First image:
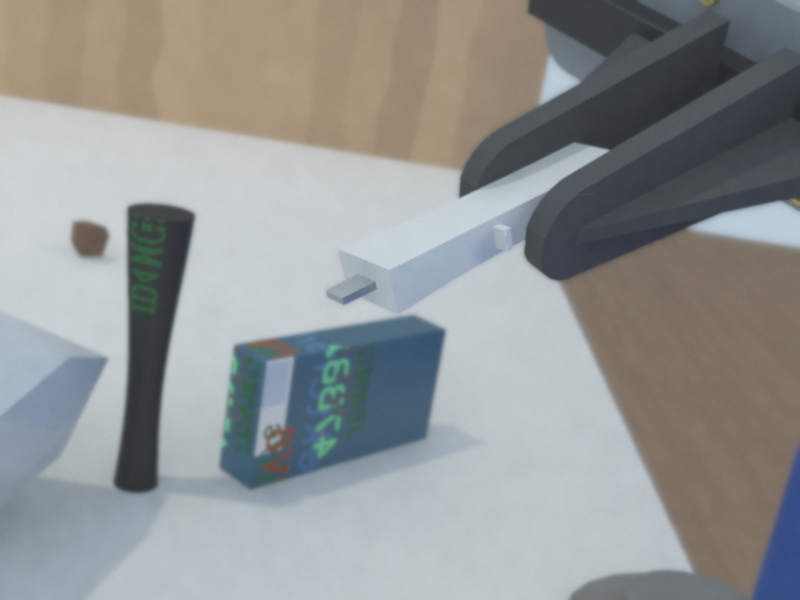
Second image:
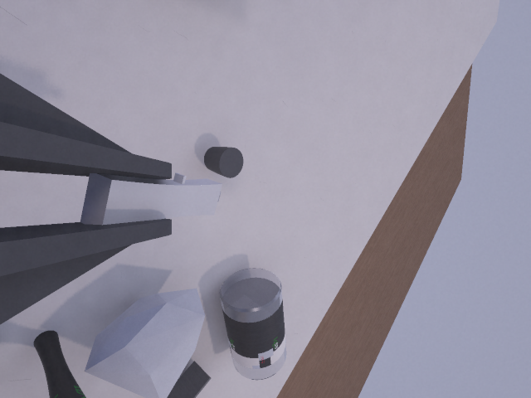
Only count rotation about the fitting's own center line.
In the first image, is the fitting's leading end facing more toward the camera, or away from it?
Toward
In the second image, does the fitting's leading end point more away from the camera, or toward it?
Away
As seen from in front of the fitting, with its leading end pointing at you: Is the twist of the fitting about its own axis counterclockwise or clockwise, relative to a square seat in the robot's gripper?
Counterclockwise
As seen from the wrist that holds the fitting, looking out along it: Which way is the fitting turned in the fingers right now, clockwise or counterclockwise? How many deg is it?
18° clockwise
